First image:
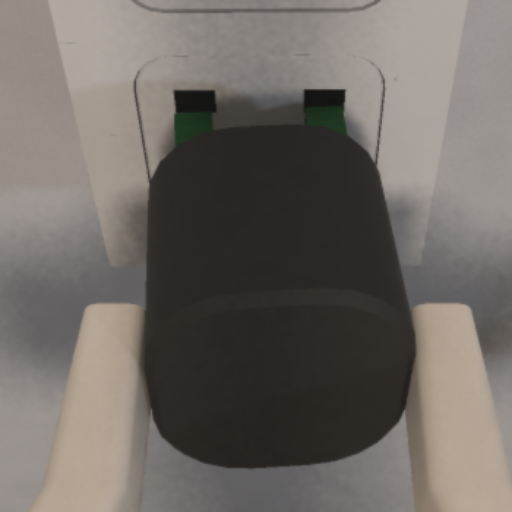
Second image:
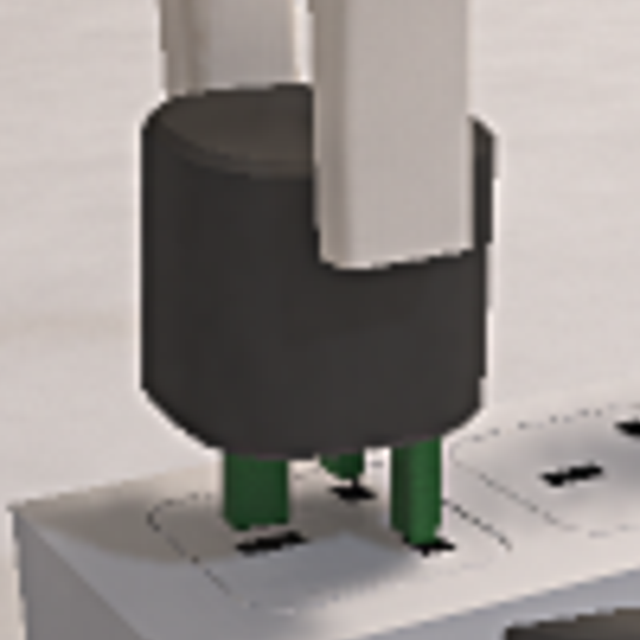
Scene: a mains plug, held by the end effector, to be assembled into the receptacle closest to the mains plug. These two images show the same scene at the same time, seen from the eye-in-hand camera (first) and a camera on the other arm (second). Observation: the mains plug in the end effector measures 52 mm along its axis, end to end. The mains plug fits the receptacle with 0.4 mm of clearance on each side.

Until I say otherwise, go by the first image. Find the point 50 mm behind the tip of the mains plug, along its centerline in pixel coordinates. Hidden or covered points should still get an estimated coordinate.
[280, 383]
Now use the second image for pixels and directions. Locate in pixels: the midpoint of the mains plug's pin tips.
[309, 514]
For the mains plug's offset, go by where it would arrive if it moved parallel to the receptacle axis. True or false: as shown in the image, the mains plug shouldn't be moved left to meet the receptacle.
True
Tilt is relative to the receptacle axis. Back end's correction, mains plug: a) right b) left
b
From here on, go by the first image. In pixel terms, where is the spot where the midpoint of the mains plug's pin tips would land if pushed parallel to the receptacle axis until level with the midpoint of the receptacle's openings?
[259, 152]
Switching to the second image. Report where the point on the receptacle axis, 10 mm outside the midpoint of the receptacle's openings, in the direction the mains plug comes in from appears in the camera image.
[319, 458]
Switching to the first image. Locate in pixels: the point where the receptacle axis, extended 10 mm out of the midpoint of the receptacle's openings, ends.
[260, 183]
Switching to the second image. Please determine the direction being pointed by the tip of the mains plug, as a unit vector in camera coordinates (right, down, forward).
[-0.07, 0.95, 0.30]
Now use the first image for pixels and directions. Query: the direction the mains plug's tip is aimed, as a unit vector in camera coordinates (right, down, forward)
[-0.07, -0.78, 0.62]
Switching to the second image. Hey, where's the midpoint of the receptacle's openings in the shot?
[323, 531]
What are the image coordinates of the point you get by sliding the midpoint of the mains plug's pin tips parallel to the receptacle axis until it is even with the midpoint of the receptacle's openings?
[311, 533]
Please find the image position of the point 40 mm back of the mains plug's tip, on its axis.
[316, 215]
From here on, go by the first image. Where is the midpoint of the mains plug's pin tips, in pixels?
[259, 162]
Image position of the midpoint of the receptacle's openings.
[260, 144]
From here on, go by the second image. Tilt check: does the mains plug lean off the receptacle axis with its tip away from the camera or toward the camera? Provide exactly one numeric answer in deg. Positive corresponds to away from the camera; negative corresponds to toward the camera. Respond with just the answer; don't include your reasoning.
3
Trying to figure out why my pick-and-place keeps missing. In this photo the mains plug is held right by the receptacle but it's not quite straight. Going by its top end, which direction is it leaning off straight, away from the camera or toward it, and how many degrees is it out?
Toward the camera, 3°
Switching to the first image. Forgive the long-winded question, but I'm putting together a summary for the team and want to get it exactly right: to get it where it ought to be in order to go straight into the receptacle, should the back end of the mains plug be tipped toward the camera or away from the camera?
Away
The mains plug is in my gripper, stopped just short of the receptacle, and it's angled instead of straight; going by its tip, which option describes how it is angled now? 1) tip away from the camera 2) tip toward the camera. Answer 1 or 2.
1
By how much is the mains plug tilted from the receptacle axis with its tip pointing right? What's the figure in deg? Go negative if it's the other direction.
-4
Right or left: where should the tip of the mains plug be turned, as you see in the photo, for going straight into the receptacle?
right
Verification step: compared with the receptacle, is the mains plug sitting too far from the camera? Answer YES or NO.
YES
